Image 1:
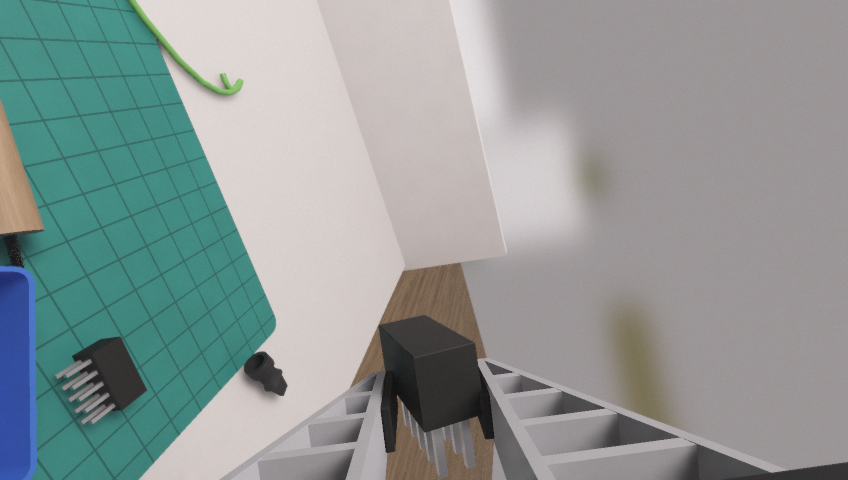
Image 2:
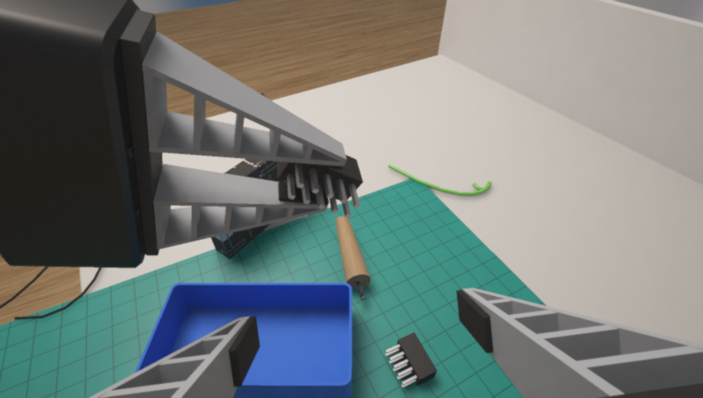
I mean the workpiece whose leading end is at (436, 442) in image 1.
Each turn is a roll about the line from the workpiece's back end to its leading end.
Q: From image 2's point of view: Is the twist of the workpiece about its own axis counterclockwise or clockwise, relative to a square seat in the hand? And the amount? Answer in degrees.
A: clockwise, 17 deg

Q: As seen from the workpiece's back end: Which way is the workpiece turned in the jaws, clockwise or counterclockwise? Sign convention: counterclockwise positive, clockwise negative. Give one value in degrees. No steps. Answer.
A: +17

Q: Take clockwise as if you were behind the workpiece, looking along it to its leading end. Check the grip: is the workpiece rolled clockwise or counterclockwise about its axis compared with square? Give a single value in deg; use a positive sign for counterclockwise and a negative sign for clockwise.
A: +17

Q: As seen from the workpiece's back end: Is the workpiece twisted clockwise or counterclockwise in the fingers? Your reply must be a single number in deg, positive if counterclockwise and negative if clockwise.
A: +17
